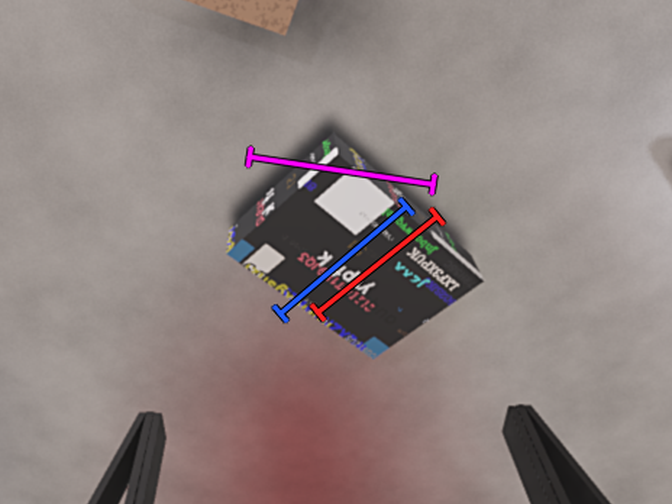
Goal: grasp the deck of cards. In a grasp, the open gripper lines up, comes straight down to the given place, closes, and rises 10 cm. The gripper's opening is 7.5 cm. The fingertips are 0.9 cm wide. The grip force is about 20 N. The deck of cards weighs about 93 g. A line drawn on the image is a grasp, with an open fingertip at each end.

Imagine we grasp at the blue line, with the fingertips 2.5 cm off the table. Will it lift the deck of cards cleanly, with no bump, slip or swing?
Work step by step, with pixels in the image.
Open fingertips: [280, 313] and [406, 206]
Way in: clear.
Between the pads: nothing. They close 0.6 cm short of it.
Answer: No.
